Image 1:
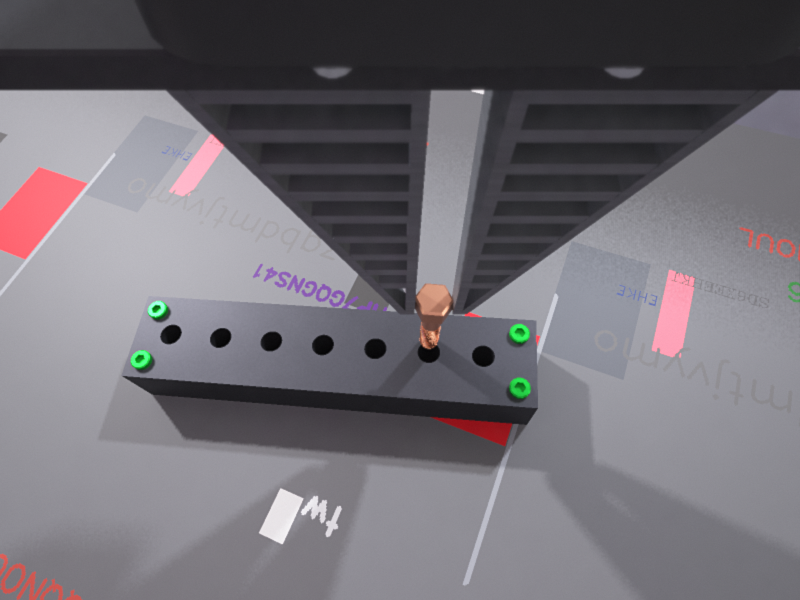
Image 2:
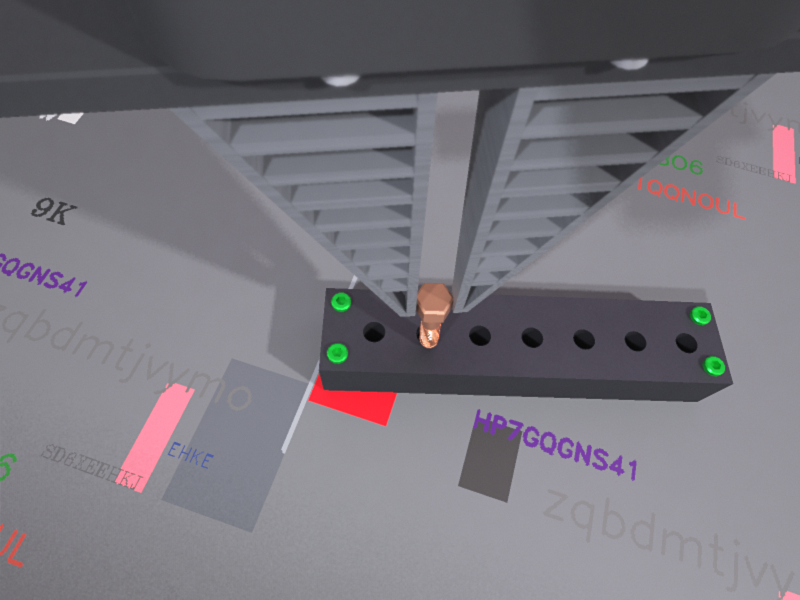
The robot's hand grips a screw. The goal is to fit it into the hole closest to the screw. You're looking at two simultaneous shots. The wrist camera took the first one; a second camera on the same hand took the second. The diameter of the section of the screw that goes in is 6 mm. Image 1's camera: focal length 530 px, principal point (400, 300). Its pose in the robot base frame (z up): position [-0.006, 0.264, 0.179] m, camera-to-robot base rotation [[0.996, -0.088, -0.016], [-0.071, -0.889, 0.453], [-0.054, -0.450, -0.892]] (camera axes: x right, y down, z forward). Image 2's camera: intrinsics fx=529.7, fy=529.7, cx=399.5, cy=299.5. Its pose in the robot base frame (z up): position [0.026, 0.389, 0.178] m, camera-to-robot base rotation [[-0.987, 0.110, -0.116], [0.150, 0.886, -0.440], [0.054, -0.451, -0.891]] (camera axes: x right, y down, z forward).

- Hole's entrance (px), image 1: (428, 352)
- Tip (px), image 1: (428, 340)
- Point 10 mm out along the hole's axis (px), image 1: (428, 340)
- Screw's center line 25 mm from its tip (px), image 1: (433, 305)
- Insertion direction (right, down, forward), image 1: [0.05, 0.45, 0.89]
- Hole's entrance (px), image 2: (427, 333)
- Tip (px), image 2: (428, 339)
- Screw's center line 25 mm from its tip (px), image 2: (433, 304)
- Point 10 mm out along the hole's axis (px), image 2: (430, 321)
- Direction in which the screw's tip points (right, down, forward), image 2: [0.00, 0.45, 0.89]
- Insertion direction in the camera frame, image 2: [-0.05, 0.45, 0.89]
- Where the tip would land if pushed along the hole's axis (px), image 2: (428, 342)
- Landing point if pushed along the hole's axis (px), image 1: (428, 343)

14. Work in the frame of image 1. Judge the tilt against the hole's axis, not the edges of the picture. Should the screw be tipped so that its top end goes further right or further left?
left

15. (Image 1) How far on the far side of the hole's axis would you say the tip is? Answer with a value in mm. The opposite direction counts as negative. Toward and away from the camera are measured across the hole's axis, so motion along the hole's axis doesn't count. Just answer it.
3

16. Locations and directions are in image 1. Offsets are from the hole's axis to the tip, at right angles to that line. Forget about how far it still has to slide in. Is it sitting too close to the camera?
No

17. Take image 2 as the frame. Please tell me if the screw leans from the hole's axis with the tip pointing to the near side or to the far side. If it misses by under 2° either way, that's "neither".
neither
